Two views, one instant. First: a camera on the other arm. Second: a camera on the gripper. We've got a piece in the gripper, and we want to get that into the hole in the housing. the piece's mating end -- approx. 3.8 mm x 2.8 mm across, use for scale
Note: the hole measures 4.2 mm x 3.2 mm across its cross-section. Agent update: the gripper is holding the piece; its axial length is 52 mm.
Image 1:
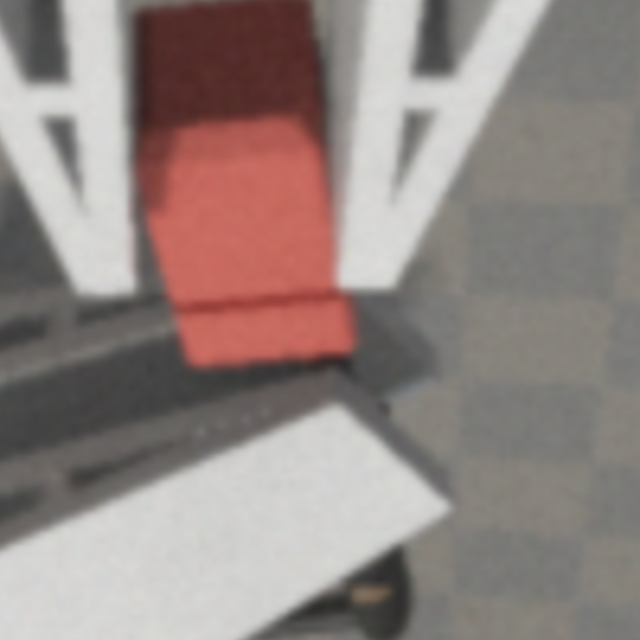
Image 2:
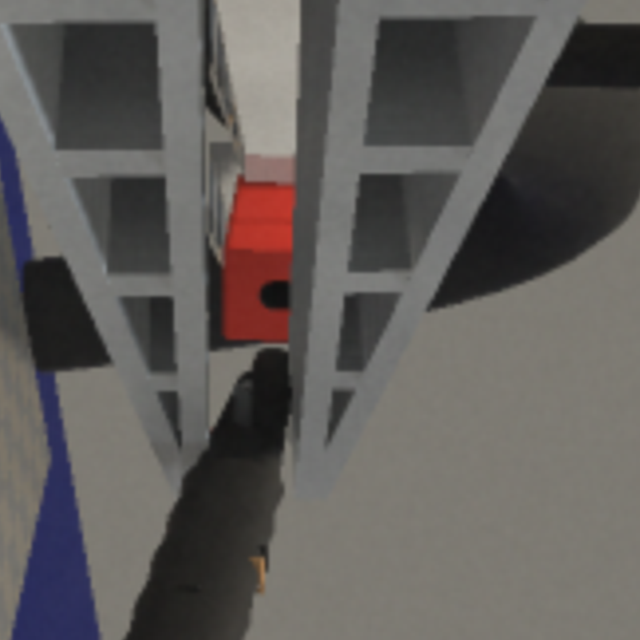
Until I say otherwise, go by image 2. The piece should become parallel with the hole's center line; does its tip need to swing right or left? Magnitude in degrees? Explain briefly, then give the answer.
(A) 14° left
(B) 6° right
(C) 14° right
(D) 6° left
Tip at [273, 359]
30 mm back along its center line: [221, 521]
If it were straight, that would be at [257, 523]
The difference has a component of 36.3 px left
At about 12.25 px/mm, that's 36.3 / 12.25 = 3.0 mm
Its back end leans asin(3.0 / 30) = 6° that way, so its tip points right
Answer: D
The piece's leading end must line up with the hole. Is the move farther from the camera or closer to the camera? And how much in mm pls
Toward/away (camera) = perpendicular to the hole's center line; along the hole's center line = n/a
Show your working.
Image 2: tip at [273, 359], hole at [279, 295]
Image 1: tip at [324, 351], hole at [269, 282]
Let g be the gap along the axis, d the offset away from image 2's camera, and s the offset to the right in image 2
s ≈ 0.0 mm
In image 2 it looks 6.4 mm out along the axis: 0.41 g + 0.91 d = 6.4
In image 1 it looks 5.5 mm out along the axis: 0.55 g + 0.06 d + 0.83 s = 5.5
Solving: g = 9.7 mm, d = 2.7 mm
Answer: closer, 2.7 mm
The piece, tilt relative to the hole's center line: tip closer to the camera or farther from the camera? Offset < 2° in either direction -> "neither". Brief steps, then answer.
If it were straight, the piece would be seen about 27° from end-on
It's seen about 28° from end-on
Its back end leans 28 - 27 = 1° farther from the camera, so its tip points closer to the camera
Answer: neither
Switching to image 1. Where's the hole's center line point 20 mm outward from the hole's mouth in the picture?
[303, 429]
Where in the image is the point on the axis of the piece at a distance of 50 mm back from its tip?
[380, 594]
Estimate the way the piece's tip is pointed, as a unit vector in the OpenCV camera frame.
[-0.16, -0.51, -0.85]
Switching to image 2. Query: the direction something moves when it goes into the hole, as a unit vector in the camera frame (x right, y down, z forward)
[0.09, -0.45, 0.89]
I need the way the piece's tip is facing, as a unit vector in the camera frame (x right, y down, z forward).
[0.19, -0.45, 0.87]
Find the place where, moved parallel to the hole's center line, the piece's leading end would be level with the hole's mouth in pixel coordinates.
[277, 318]
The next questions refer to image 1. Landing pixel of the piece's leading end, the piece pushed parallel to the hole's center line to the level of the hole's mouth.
[309, 276]
